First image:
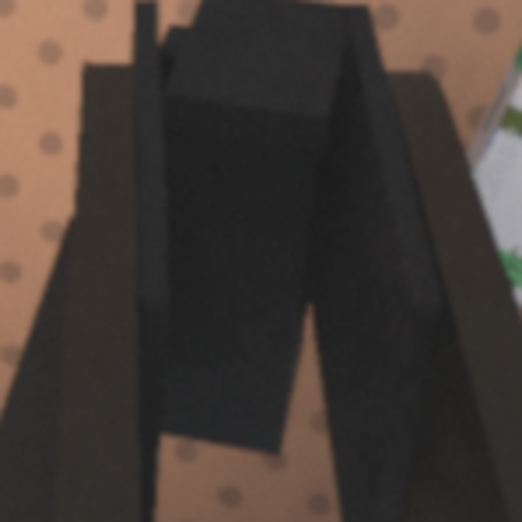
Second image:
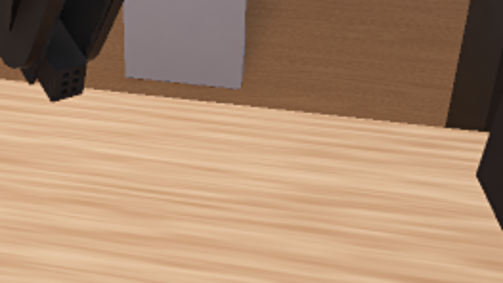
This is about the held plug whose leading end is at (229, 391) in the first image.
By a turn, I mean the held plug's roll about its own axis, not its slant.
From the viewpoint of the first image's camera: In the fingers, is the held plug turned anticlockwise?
No
